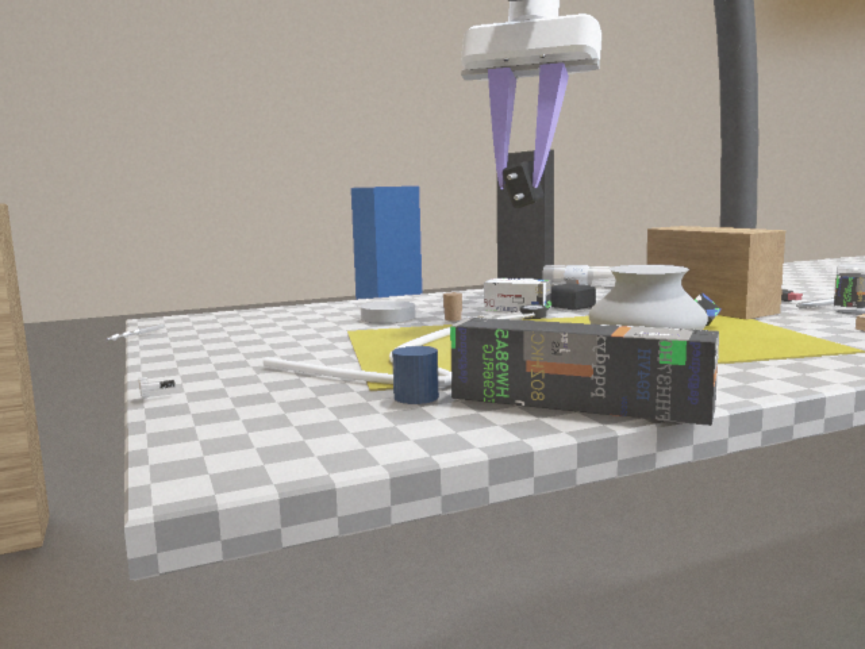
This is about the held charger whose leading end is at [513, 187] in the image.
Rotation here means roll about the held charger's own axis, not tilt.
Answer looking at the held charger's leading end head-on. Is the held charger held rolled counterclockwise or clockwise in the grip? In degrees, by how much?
counterclockwise, 18 degrees
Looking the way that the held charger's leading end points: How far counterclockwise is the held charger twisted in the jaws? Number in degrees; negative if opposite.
-18
